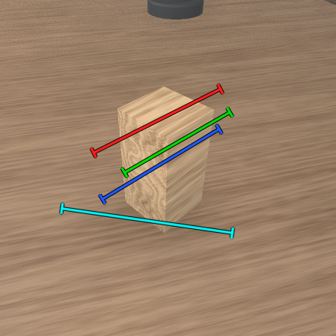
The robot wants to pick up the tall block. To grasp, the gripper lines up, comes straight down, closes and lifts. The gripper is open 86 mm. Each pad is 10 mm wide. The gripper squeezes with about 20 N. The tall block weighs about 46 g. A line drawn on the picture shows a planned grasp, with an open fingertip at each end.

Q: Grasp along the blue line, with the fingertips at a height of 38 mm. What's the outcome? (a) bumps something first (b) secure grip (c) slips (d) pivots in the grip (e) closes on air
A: b
